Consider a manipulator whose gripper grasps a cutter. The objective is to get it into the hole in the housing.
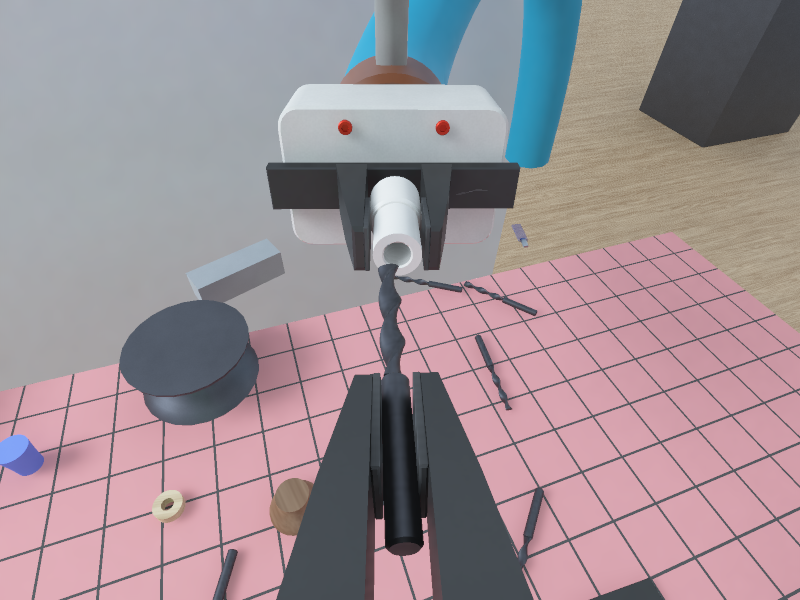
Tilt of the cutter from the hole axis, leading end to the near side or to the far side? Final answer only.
near side
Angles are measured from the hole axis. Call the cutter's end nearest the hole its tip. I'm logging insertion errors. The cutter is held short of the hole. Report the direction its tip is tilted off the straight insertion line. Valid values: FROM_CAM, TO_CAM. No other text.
TO_CAM
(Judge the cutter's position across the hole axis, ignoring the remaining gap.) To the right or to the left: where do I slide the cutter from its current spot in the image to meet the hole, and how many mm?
To the right, 2.6 mm
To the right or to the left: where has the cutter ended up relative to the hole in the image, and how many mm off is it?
To the left, 2.6 mm
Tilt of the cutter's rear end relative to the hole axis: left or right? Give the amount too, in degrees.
right, 1°
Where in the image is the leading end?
[388, 267]
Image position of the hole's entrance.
[397, 255]
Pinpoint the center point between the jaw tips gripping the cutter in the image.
[397, 398]
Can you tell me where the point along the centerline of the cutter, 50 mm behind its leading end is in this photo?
[397, 424]
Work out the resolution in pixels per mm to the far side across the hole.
3.0
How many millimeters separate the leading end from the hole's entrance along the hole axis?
6.0 mm
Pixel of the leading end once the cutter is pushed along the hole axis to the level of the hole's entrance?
[388, 256]
